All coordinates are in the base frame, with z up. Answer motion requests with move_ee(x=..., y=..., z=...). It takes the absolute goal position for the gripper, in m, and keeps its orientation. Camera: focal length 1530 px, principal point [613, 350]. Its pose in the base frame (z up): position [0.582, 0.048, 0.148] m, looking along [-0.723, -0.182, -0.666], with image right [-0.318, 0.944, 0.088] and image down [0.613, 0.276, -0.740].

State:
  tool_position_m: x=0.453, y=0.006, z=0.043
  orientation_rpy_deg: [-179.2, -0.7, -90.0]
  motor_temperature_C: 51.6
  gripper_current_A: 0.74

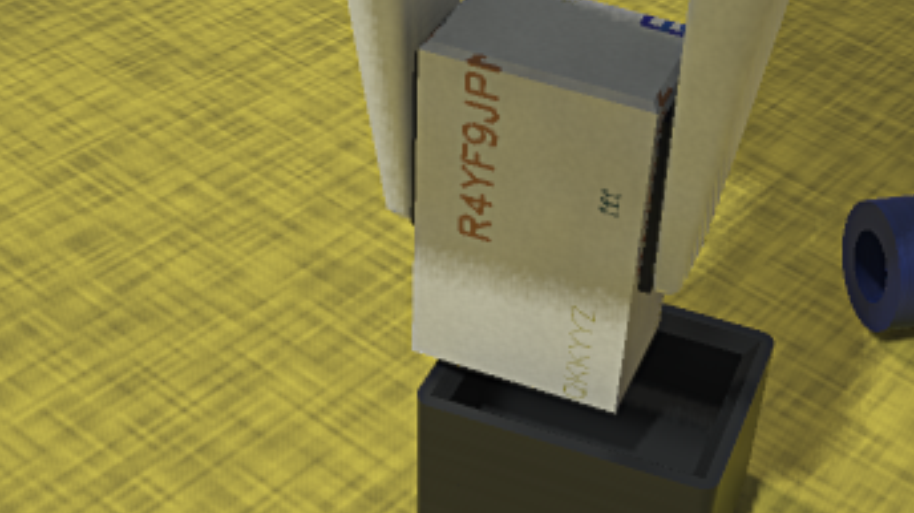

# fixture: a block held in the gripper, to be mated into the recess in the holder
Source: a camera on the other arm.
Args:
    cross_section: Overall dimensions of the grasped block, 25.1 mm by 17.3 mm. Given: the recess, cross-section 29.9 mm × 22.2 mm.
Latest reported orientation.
[-179.2, -0.7, -90.0]
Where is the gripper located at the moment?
x=0.453, y=0.006, z=0.043
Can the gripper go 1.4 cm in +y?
move_ee(x=0.453, y=0.020, z=0.043)
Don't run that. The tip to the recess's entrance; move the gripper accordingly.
move_ee(x=0.452, y=0.014, z=0.041)
